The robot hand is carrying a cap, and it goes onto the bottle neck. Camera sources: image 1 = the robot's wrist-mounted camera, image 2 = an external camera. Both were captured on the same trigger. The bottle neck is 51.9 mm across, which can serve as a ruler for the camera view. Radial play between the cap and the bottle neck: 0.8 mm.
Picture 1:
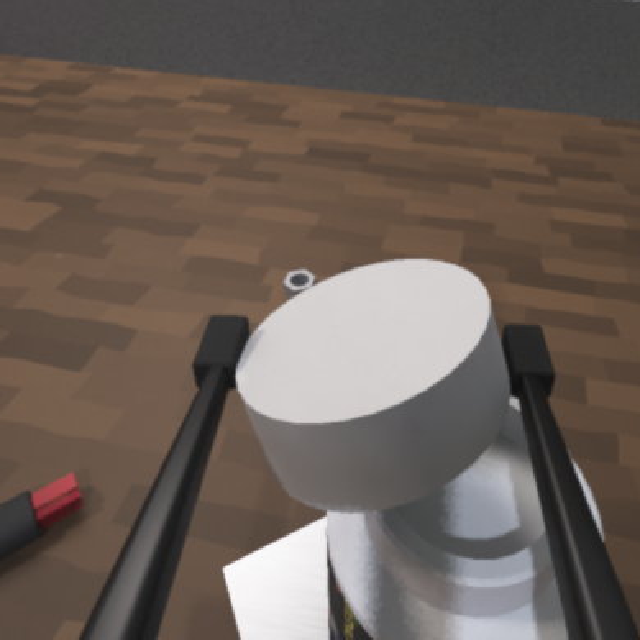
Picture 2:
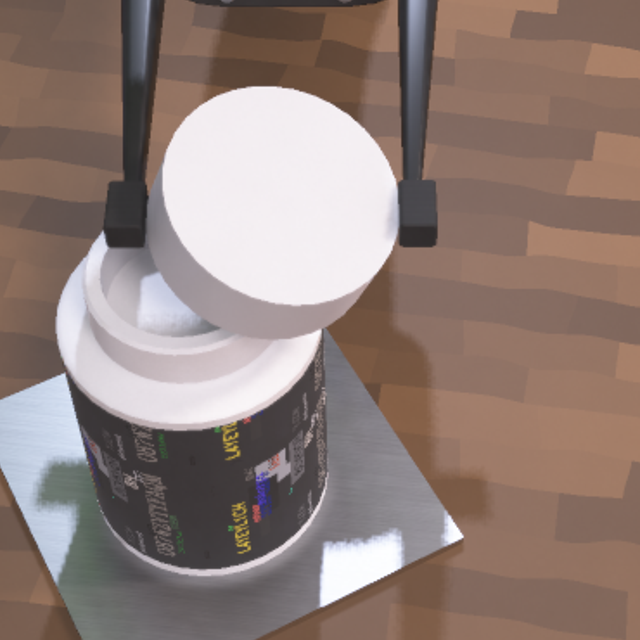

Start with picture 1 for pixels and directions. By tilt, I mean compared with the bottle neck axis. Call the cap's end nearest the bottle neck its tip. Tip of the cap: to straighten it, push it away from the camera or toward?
Away
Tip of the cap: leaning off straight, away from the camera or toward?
Toward
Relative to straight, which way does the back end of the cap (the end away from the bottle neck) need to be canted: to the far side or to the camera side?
Camera side
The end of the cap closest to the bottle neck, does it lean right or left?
It leans right.
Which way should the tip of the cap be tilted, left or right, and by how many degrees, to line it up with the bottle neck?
Left, 19.1 degrees
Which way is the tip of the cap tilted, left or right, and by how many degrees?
Right, 19.1 degrees
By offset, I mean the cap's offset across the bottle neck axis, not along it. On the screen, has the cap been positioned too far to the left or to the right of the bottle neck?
It has been positioned too far to the left.
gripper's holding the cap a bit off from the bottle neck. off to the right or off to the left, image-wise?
to the left
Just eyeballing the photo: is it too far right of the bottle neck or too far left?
It's too far left.
